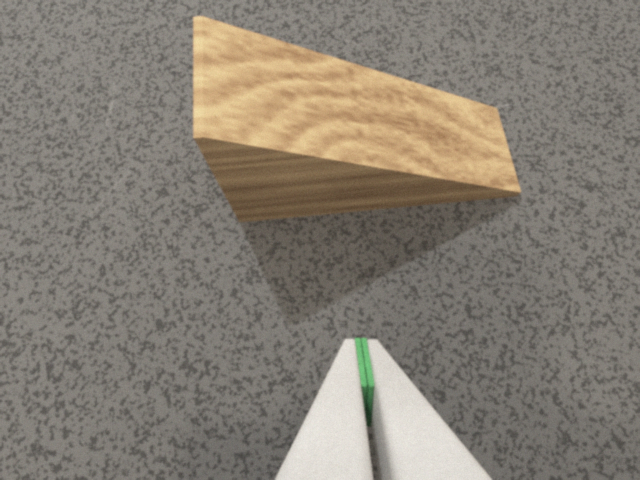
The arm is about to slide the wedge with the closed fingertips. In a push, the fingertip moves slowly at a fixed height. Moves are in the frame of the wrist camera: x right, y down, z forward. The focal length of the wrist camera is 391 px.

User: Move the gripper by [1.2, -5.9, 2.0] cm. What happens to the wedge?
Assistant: It slides, and turns counterclockwise by about 30° (seen from above).
